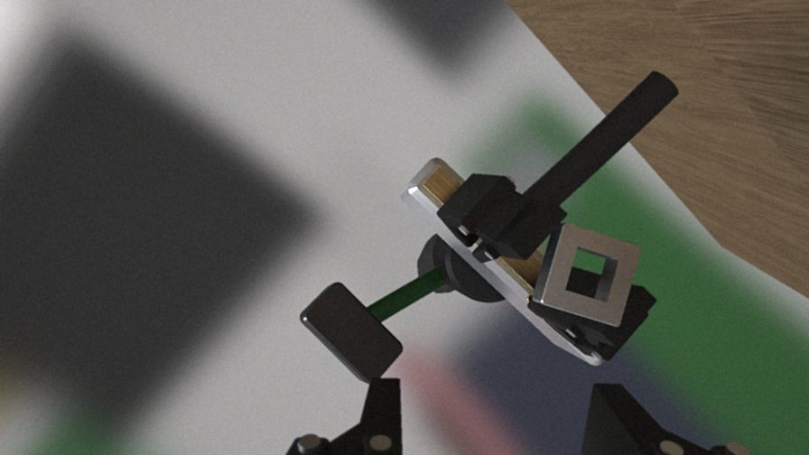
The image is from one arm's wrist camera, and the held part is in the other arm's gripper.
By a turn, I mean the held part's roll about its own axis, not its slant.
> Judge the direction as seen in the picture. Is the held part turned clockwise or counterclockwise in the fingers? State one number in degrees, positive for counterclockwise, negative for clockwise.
26
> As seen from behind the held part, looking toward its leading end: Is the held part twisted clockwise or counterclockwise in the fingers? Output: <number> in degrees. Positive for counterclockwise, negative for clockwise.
-26
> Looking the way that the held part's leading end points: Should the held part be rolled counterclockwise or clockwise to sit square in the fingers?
Counterclockwise
